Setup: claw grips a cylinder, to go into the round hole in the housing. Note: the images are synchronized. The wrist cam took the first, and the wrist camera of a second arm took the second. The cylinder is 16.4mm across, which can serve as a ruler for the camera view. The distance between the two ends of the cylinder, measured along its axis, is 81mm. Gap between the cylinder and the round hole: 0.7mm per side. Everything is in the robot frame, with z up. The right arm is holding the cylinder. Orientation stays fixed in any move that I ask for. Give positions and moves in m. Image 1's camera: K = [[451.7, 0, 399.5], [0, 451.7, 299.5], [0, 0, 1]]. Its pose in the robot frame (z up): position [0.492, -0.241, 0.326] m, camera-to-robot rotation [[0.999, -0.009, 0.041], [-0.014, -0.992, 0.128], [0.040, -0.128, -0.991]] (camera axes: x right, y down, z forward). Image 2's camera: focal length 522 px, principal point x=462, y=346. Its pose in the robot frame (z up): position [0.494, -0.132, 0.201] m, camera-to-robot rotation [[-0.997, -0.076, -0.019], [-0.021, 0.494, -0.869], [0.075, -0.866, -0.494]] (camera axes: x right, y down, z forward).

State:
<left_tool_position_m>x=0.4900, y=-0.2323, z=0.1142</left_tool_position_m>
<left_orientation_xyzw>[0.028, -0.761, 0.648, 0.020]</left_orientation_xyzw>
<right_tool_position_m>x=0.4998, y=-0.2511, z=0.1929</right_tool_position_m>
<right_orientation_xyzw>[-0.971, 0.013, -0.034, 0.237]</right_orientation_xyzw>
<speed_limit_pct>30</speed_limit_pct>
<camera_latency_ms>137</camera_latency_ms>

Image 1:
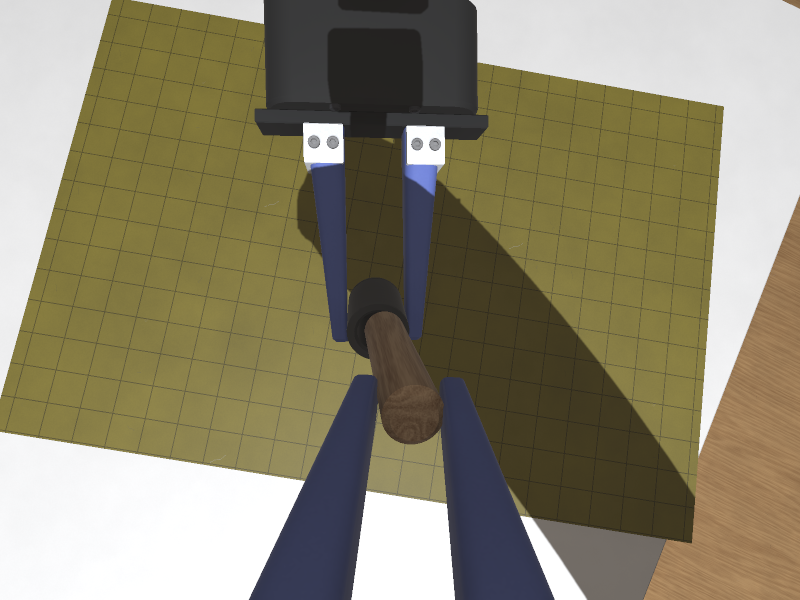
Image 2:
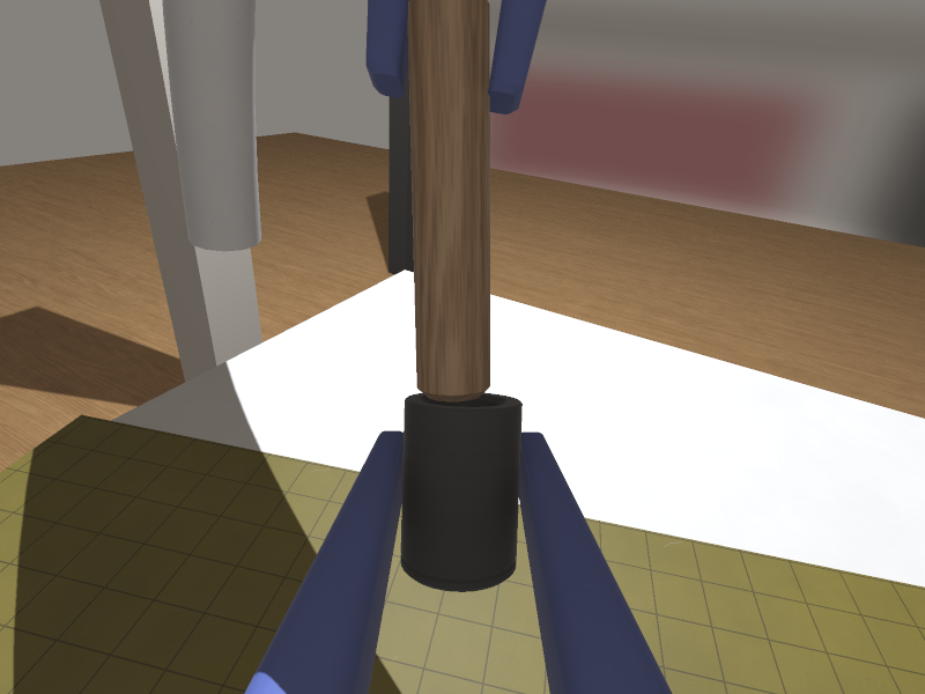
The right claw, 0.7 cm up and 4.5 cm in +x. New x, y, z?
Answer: x=0.5448, y=-0.2511, z=0.1999
